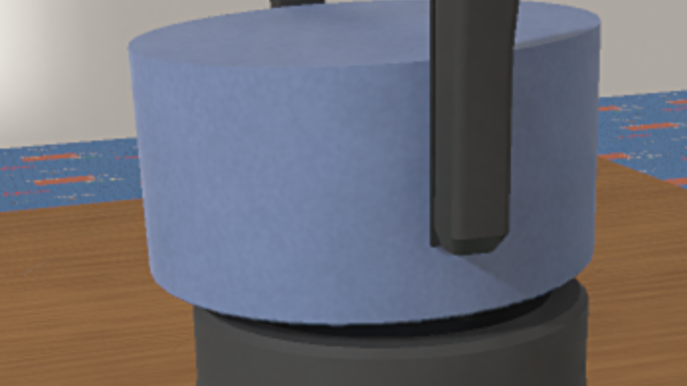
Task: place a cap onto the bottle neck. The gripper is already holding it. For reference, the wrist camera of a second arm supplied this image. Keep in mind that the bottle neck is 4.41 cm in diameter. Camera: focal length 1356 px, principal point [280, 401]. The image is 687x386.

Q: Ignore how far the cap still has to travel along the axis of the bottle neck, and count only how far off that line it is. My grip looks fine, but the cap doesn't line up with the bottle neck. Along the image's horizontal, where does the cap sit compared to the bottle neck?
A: To the left of it.
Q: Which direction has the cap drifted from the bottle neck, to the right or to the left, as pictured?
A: It has drifted to the left.
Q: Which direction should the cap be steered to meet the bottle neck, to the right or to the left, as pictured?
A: It should be steered to the right.
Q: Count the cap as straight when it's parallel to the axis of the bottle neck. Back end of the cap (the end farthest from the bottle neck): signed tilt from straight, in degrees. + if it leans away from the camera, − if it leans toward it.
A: -2°
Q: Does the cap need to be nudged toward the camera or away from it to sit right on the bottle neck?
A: Toward it
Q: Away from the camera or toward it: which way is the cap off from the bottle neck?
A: away
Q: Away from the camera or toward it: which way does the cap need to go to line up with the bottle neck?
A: toward
